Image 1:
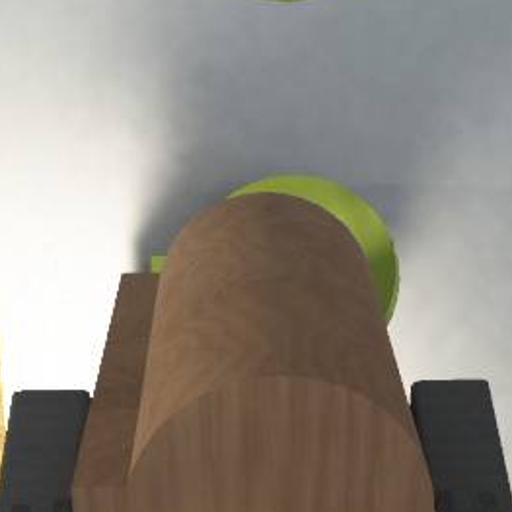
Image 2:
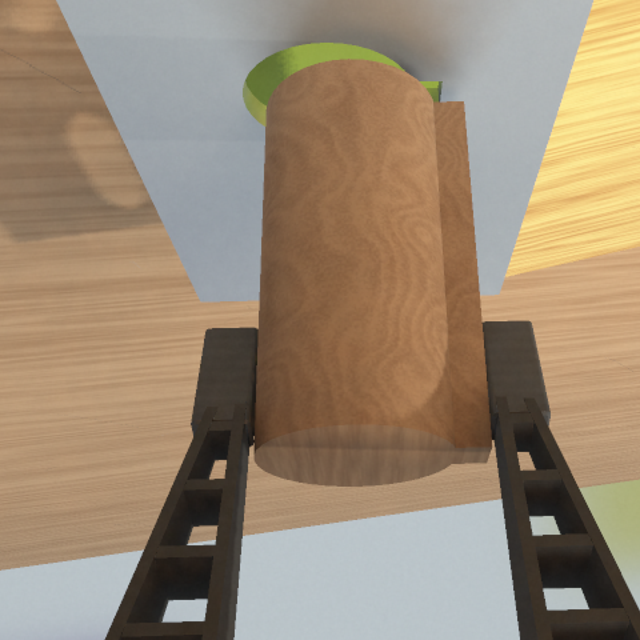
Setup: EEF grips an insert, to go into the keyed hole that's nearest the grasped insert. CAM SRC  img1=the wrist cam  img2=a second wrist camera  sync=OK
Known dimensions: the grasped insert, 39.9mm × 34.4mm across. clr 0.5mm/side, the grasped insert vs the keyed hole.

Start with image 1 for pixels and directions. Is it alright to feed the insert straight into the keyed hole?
No. Tilt the insert's back end 4.9 degrees toward the top of the picture, pivoting on its tip. Shift the insert 4.5 mm to the right and 0.8 mm toward the top of the picture. Then slide it straight in.
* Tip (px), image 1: (265, 296)
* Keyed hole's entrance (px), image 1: (292, 282)
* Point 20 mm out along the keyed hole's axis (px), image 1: (297, 315)
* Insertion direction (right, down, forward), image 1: [-0.03, -0.32, 0.95]
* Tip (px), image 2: (351, 117)
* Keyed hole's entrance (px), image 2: (328, 97)
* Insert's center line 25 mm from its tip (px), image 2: (352, 222)
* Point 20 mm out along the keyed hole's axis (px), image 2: (329, 182)
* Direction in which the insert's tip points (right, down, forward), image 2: [-0.03, -0.90, 0.43]
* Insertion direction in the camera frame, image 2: [-0.03, -0.93, 0.35]
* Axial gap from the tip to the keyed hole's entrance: 5.4 mm
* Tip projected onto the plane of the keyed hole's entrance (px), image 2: (350, 95)
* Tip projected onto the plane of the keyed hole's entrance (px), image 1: (264, 287)
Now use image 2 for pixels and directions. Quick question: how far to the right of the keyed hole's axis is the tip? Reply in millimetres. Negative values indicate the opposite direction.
4.5
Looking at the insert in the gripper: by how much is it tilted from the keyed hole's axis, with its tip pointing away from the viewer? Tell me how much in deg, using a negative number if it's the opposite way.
4.9
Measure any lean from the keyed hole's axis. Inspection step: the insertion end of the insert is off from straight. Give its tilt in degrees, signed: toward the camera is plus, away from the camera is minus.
-4.9°
